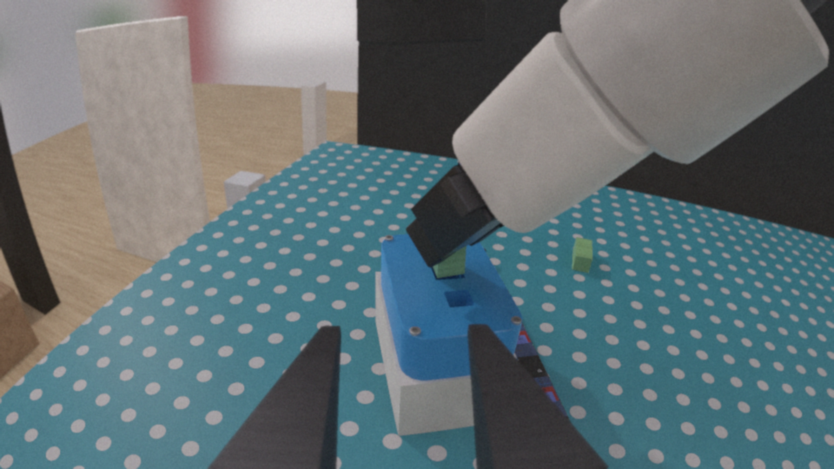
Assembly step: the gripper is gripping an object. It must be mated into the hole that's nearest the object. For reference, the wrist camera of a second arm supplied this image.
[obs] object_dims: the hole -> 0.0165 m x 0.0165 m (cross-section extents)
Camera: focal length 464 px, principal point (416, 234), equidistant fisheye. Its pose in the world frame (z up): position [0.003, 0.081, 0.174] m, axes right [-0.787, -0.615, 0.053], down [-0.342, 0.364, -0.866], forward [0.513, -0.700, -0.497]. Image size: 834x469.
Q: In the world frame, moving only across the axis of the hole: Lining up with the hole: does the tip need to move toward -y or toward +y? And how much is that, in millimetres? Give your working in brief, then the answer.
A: Move to the right ≈ 0.0 mm, along [-0.85, -0.52, 0.00]
Move further from the camera ≈ 0.1 mm, along [0.52, -0.85, 0.00]
y: 0.0 × -0.52 + 0.1 × -0.85 = -0.1 mm
Answer: -y, 0.1 mm
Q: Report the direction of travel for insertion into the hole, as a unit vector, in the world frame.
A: [0.00, 0.00, -1.00]
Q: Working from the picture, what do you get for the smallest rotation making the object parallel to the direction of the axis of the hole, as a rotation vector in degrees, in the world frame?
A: [7, 1, 0]
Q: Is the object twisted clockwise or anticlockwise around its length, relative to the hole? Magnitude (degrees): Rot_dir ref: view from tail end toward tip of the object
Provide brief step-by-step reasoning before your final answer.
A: Across its tip, its midline runs from (434, 269) to (459, 265)
Matched to the hole, that would run from (434, 269) to (459, 266)
So it's rolled about 2° anticlockwise
Answer: Anticlockwise, 2 deg
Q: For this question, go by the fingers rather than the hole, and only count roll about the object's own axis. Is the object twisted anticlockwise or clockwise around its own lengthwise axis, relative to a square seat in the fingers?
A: Clockwise
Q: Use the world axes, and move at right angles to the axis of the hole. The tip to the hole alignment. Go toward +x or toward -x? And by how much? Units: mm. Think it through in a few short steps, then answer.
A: Move to the right ≈ 0.0 mm, along [-0.85, -0.52, 0.00]
Move further from the camera ≈ 0.1 mm, along [0.52, -0.85, 0.00]
x: 0.0 × -0.85 + 0.1 × 0.52 = 0.1 mm
Answer: +x, 0.1 mm
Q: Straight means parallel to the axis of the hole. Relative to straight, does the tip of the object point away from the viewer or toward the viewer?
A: away
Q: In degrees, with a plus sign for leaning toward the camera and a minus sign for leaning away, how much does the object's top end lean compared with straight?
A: +6°
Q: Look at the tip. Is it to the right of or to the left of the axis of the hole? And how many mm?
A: 0.0 mm
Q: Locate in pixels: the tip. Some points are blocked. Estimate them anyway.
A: (447, 267)
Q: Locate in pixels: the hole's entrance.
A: (446, 270)
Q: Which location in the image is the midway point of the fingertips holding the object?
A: (445, 235)
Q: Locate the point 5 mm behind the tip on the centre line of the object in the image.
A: (447, 260)
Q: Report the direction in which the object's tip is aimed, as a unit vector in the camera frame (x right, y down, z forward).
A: [0.01, 0.82, 0.58]
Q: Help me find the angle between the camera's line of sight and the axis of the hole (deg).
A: 56 deg
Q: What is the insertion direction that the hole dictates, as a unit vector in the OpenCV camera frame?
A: [-0.05, 0.87, 0.50]
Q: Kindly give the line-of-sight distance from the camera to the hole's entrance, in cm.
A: 25.7 cm
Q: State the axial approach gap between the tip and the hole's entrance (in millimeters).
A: 1.9 mm
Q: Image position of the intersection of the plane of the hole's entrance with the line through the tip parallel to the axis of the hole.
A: (446, 270)
